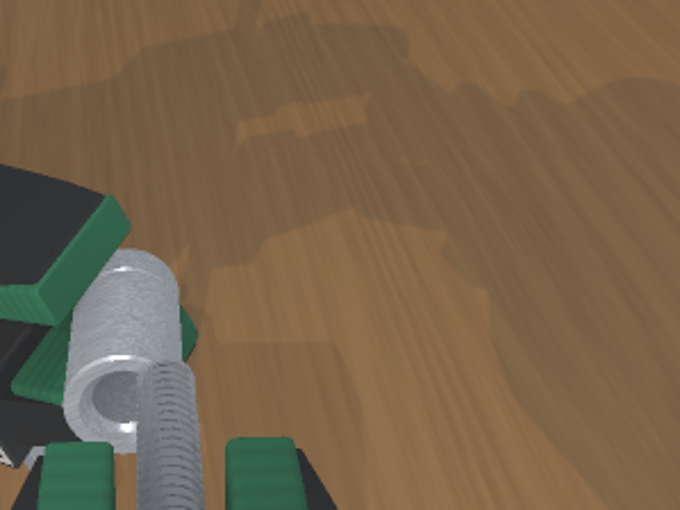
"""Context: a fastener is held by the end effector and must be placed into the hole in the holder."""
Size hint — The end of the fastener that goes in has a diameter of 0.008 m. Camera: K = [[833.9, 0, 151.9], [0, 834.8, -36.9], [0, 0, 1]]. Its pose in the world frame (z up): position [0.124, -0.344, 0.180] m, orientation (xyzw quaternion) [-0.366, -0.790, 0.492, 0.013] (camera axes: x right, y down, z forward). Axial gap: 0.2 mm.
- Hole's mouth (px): [124, 407]
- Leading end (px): [166, 379]
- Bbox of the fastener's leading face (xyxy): [137, 356, 194, 402]
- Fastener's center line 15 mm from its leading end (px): [169, 477]
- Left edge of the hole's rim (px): [91, 407]
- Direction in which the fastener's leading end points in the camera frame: [-0.01, -0.29, 0.96]
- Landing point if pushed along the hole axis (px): [166, 378]
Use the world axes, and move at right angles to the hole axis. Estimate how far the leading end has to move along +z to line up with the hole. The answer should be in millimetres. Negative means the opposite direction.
-2.3
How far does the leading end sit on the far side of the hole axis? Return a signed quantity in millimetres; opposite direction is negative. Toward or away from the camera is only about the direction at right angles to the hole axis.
-4.7
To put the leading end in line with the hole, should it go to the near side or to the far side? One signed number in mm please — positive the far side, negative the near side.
4.7
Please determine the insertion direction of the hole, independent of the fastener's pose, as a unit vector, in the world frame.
[-0.52, -0.81, -0.27]
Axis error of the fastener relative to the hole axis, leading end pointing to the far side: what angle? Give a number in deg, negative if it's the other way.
0
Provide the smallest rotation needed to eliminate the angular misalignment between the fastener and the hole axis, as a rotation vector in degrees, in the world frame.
[0, 0, 0]
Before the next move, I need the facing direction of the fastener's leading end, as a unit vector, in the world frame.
[-0.52, -0.81, -0.27]
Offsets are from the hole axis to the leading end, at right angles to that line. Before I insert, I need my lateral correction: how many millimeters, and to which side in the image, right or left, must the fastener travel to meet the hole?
5.7 mm, left
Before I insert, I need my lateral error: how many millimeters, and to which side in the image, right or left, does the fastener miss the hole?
5.7 mm, right
